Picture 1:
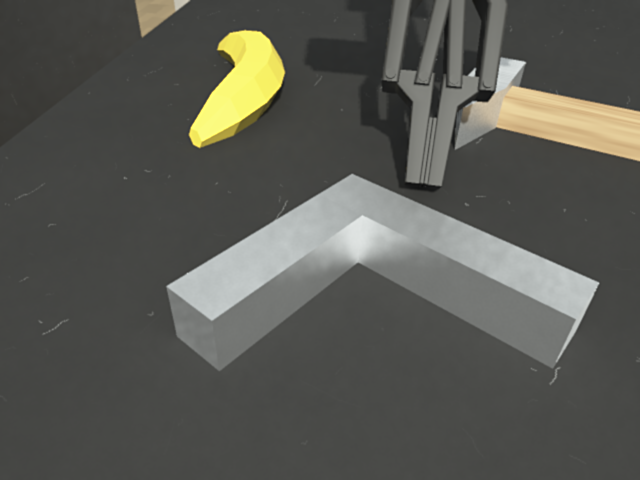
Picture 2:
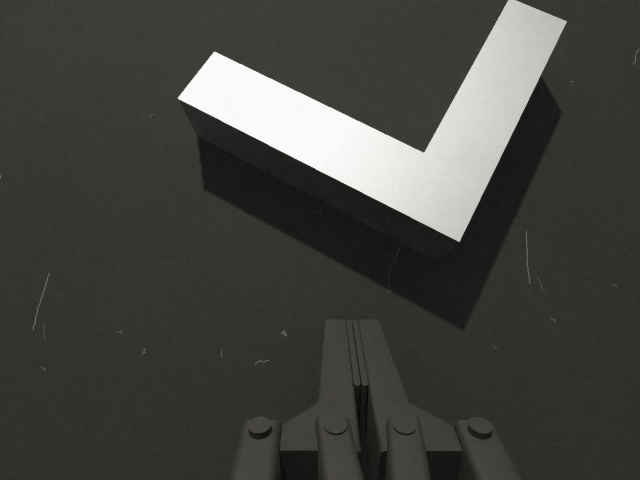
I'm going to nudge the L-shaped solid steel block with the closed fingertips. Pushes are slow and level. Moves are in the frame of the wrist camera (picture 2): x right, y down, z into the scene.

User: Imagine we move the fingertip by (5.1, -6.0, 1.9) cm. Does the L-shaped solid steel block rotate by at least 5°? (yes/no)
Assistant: yes

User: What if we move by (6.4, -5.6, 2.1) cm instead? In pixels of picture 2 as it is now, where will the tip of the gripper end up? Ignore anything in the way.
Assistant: (525, 174)

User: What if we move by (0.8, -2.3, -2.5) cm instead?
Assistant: (390, 275)

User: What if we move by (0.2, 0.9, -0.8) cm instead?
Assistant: (360, 380)
